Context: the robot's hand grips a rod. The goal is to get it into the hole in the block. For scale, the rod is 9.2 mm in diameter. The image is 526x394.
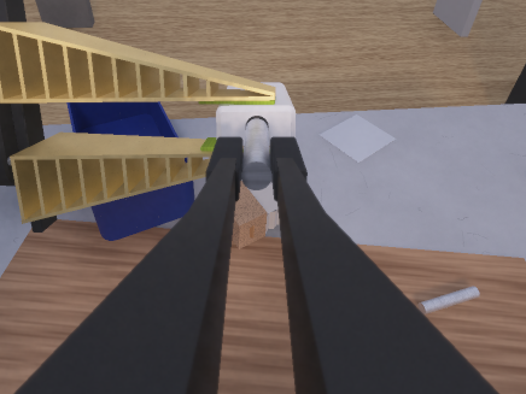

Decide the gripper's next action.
It's lined up and straight, so push it straight in.
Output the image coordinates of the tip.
(256, 129)
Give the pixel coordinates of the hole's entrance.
(257, 127)
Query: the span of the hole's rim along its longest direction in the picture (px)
23
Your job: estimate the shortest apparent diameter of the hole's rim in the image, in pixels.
23
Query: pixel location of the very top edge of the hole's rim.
(257, 115)
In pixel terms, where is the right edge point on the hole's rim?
(268, 127)
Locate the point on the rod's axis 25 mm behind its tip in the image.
(256, 147)
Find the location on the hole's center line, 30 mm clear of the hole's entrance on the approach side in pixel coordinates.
(257, 148)
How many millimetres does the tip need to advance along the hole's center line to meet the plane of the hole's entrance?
Hard to tell from nearly end-on: about 0 to 14 mm. A look from the side would settle it.
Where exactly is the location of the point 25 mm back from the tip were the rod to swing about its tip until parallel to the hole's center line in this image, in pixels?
(256, 146)
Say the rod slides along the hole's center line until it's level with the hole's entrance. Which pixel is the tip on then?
(256, 127)
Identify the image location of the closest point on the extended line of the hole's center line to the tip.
(257, 128)
